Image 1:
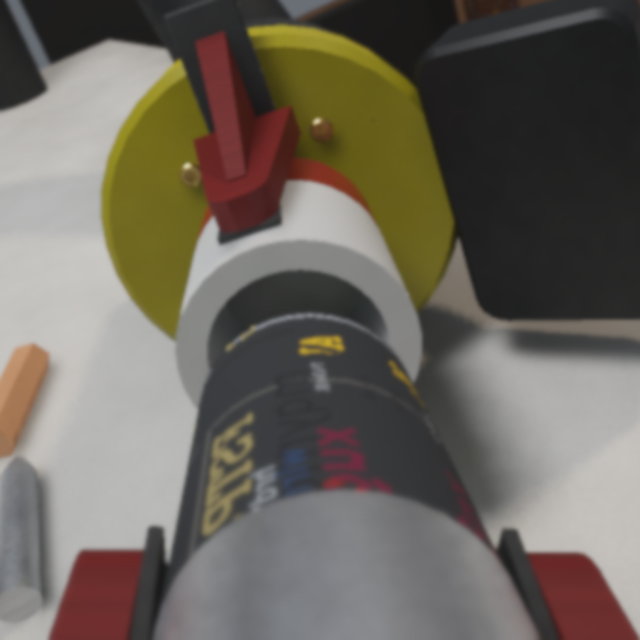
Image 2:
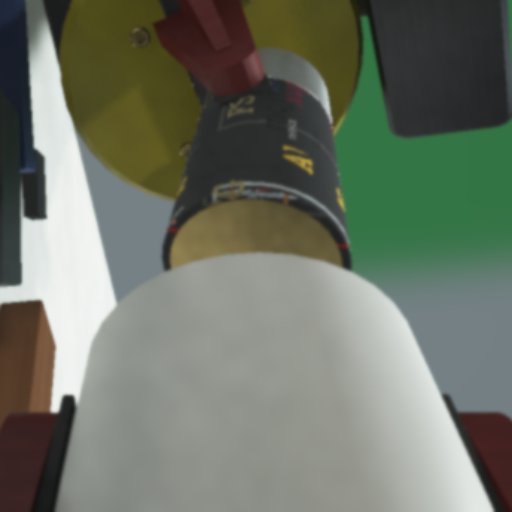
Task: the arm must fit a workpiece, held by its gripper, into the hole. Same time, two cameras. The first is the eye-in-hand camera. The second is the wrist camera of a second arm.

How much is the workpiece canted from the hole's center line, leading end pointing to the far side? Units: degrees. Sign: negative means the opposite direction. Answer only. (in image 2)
2
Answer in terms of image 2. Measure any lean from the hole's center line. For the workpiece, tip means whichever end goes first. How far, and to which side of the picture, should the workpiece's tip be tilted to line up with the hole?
9° to the right
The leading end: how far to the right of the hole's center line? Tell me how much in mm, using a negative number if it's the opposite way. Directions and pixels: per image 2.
2.3
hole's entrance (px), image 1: [298, 353]
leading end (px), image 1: [307, 414]
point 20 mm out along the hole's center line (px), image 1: [307, 445]
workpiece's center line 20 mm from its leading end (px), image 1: [321, 520]
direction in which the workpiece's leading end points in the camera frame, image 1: [-0.01, -0.18, 0.98]
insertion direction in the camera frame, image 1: [-0.01, -0.33, 0.95]
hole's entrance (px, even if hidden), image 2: [249, 380]
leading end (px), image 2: [254, 268]
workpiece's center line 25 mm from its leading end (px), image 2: [261, 168]
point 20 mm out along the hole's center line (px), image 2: [236, 261]
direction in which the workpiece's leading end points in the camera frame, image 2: [-0.15, 0.54, -0.83]
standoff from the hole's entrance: 17.4 mm
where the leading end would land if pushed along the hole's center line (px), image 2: [270, 375]
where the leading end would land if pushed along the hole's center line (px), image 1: [299, 338]
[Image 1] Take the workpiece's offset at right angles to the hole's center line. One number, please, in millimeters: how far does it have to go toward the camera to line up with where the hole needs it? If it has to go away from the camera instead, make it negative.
-2.3 mm
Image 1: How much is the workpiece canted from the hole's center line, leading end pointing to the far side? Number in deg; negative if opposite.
9
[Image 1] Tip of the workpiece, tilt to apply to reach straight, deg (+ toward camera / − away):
9°
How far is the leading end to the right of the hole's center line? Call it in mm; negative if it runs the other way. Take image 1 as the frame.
0.4
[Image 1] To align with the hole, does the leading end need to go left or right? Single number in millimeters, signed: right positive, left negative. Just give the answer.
-0.4
